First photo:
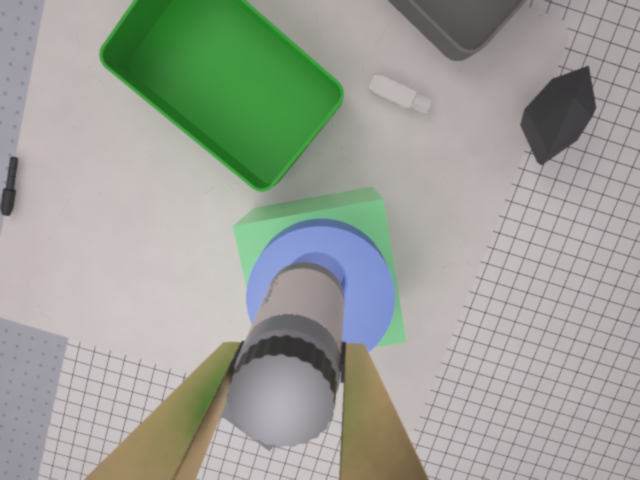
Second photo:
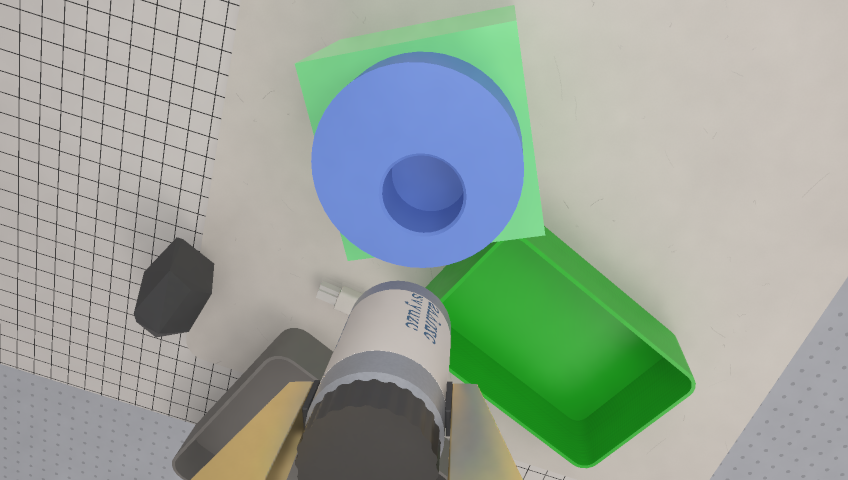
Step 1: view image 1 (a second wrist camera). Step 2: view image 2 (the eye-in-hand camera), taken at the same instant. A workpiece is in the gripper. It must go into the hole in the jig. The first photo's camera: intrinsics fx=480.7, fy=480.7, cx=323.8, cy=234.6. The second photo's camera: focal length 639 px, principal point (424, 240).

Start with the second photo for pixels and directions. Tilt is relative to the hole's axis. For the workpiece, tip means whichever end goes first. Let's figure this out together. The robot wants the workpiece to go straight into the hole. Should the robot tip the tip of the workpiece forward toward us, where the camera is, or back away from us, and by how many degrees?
Forward toward us, 7 degrees.
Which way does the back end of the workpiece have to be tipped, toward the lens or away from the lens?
Away from the lens
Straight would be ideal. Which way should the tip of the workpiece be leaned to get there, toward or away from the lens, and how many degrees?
Toward the lens, 7°
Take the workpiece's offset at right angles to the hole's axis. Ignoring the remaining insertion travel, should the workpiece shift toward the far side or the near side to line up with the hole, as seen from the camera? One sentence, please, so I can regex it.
It should shift toward the near side.
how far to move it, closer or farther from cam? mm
closer, 17.2 mm
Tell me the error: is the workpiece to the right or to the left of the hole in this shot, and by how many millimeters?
To the right, 7.3 millimeters
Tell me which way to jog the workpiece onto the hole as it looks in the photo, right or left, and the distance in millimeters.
Left, 7.3 millimeters
